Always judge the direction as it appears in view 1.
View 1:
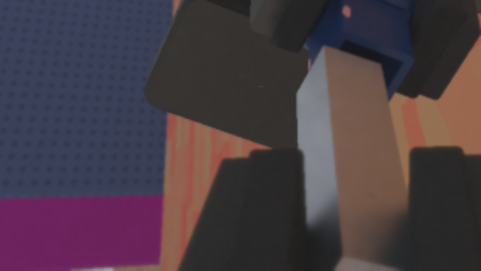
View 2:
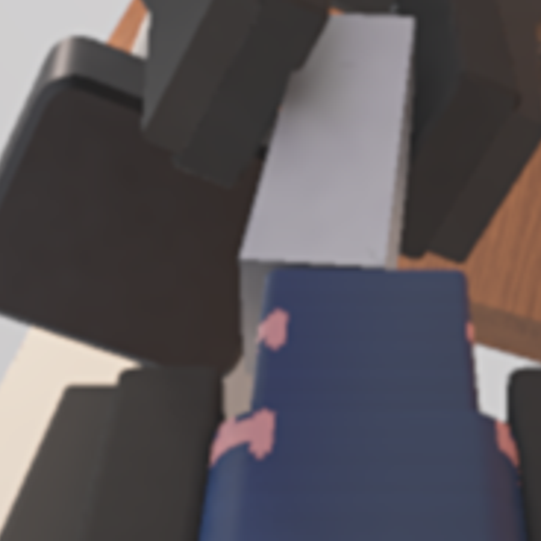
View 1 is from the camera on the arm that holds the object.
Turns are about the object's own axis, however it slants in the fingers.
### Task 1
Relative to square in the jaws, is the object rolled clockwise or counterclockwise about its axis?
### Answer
Clockwise
